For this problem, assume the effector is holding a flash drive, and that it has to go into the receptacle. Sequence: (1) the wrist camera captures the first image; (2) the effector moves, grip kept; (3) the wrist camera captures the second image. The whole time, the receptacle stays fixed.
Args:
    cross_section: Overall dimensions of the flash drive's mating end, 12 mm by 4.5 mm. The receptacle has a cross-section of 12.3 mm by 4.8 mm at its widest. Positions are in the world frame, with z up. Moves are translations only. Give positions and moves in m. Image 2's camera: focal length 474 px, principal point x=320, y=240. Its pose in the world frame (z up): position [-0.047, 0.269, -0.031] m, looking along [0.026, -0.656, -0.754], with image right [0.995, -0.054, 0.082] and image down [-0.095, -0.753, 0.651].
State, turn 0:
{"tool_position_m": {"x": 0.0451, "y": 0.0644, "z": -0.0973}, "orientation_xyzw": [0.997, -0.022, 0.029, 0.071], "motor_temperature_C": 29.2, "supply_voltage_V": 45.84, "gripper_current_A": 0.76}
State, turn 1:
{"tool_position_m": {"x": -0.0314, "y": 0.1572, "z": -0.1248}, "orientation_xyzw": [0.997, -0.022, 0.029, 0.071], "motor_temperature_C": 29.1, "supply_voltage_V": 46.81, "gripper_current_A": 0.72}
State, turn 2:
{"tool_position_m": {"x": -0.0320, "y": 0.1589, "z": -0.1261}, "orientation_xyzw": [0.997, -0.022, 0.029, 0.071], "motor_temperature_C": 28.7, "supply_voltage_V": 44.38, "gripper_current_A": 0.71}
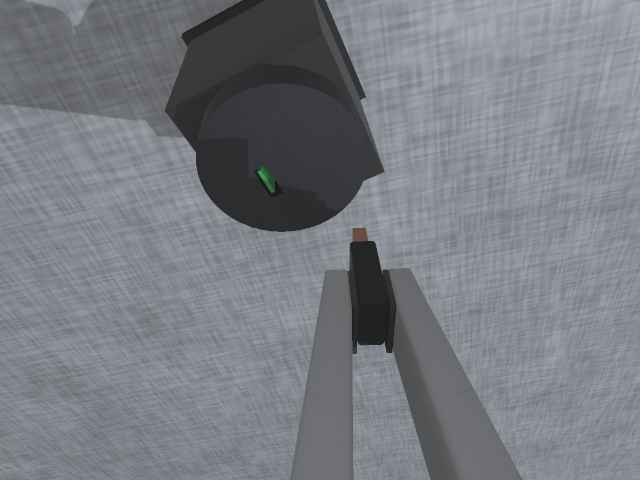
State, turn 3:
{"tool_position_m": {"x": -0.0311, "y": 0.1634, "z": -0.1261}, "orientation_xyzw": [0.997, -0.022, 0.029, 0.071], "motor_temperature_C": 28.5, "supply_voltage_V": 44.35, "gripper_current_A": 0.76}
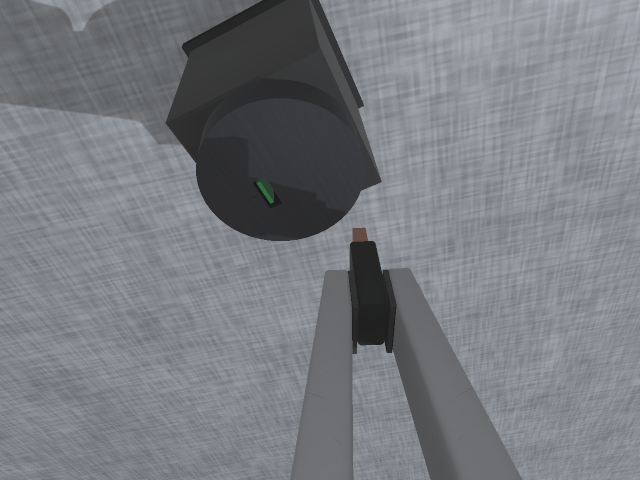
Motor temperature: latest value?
28.5 C
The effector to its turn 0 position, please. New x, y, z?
{"x": 0.0451, "y": 0.0644, "z": -0.0973}
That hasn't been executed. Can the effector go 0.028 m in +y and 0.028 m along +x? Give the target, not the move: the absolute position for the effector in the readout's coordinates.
{"x": -0.0031, "y": 0.1914, "z": -0.1261}
